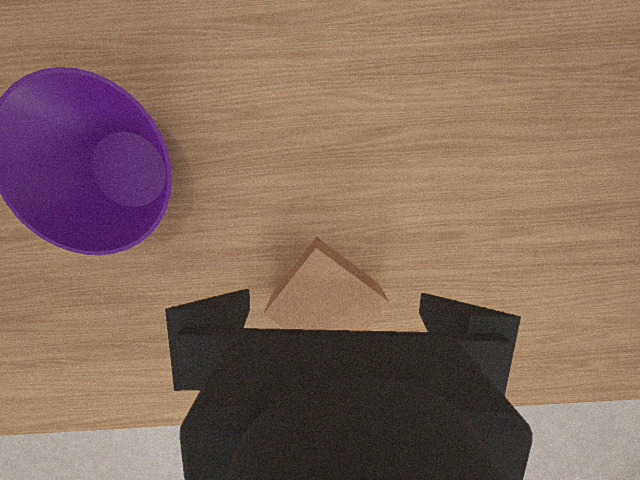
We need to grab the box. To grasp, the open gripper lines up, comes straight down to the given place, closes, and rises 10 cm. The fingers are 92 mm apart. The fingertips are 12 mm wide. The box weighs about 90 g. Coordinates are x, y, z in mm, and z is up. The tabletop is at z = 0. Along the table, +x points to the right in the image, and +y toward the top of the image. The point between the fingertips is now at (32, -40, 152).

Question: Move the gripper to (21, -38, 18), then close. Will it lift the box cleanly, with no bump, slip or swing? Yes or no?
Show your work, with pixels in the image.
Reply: Open fingertips: (271, 239) and (361, 241)
Their height above the table: 18 mm
Way in: clear.
The fingers overlap it by 31 mm from their tips.
They meet a corner or a slope.
That's too steep for friction to hold.
Answer: No

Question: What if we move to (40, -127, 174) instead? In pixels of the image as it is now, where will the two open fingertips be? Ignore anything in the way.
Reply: (262, 468) and (435, 471)

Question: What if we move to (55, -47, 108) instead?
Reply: (297, 281) and (427, 284)
